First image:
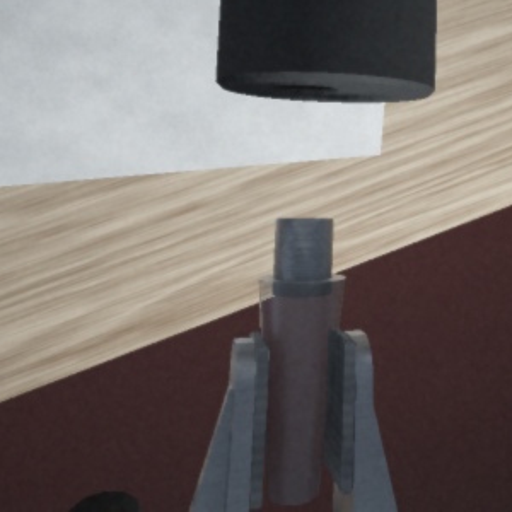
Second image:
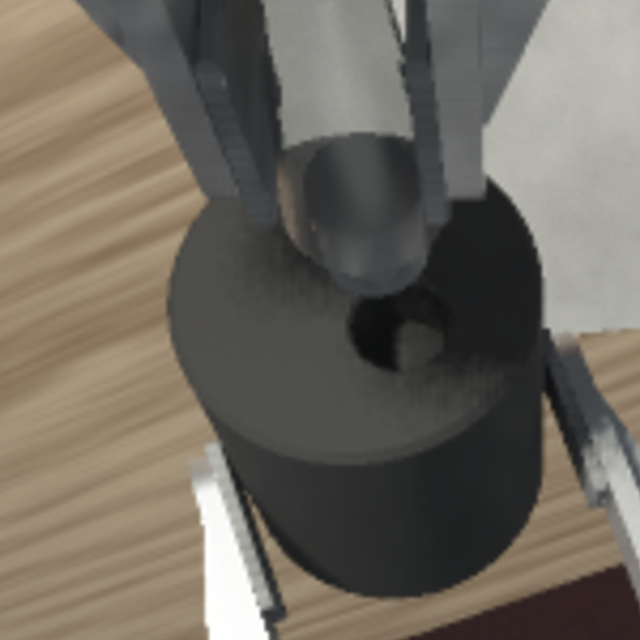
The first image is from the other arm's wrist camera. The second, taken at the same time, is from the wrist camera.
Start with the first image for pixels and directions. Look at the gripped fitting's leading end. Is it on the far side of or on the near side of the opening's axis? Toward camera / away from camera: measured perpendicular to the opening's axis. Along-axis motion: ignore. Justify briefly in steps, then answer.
The first image: tip at (305, 218), opening at (306, 89)
The second image: tip at (376, 249), opening at (399, 324)
Let g be the gap along the axis, d the offset away from the first image's camera, and s the offset to the right in the first image
s ≈ 0.9 mm
In the first image it looks 26.5 mm out along the axis: 0.99 g + 0.11 d = 26.5
In the second image it looks 8.5 mm out along the axis: 0.48 g + 0.88 d + 0.01 s = 8.5
Solving: g = 27.4 mm, d = -5.3 mm
Answer: Near side

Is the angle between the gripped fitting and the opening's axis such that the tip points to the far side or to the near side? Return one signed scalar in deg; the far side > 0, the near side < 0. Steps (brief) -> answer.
If it were straight, the gripped fitting would be seen about 96° from end-on
It's seen about 91° from end-on
Its tail end leans 96 - 91 = 5° to the near side, so its tip points to the far side
Answer: 5

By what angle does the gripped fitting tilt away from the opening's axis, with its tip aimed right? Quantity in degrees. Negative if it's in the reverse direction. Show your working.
Tip at (305, 218)
50 mm back along its center line: (293, 486)
If it were straight, that would be at (294, 475)
The difference has a component of 0.4 px left
At about 5.28 px/mm, that's 0.4 / 5.28 = 0.1 mm
Its tail end leans asin(0.1 / 50) = 0° that way
Answer: 0
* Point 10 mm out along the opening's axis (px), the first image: (304, 134)
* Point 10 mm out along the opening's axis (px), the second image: (392, 285)
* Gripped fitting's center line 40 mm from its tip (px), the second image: (329, 35)
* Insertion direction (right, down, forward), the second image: [-0.01, 0.35, 0.94]
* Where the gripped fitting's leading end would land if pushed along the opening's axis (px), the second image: (399, 360)
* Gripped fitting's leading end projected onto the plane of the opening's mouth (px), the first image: (310, 86)

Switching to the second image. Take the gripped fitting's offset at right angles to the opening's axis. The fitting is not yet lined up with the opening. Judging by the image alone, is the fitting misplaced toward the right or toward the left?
Toward the left
